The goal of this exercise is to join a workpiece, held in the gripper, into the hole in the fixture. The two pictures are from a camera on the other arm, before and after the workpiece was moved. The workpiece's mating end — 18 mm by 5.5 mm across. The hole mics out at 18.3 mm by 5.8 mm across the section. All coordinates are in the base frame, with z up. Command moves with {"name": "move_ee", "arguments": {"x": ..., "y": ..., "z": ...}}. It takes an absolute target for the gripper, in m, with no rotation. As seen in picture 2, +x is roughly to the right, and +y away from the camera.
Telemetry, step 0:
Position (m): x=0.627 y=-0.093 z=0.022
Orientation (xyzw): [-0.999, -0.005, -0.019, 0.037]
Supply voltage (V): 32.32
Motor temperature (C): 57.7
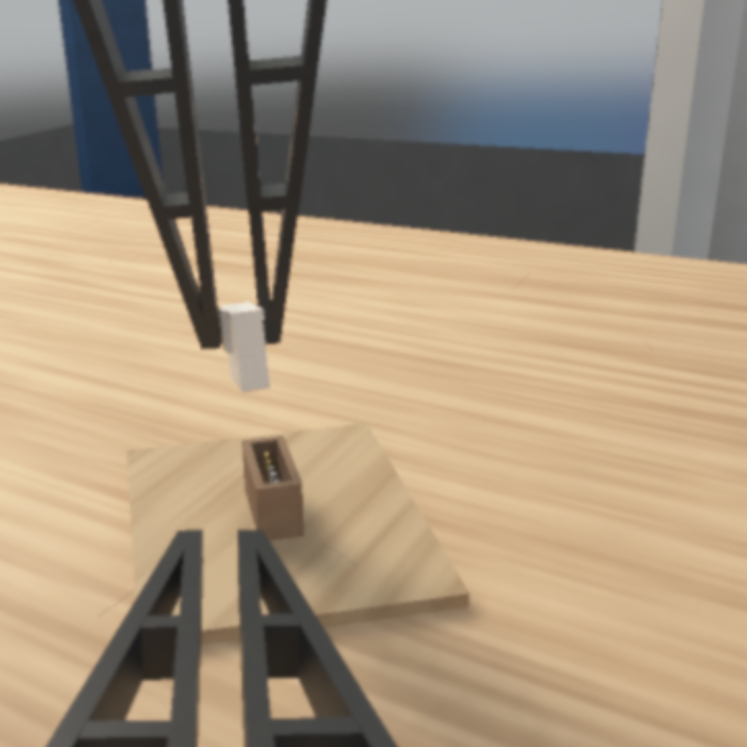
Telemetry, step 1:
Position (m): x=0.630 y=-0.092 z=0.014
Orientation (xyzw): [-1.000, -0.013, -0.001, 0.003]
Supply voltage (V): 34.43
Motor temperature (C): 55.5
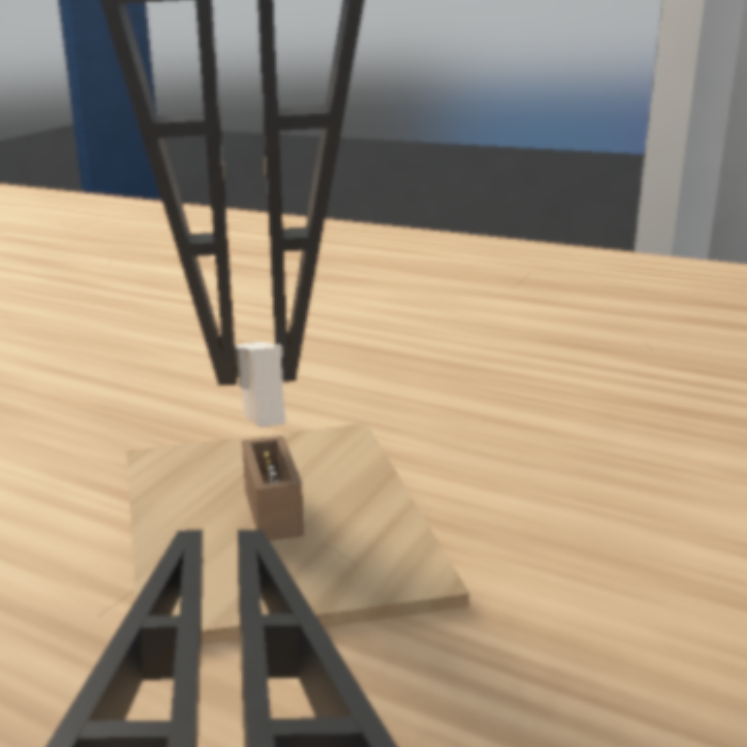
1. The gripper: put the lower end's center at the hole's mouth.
{"name": "move_ee", "arguments": {"x": 0.631, "y": -0.094, "z": 0.006}}

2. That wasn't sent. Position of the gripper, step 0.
x=0.627 y=-0.093 z=0.022

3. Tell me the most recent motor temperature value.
55.5 C
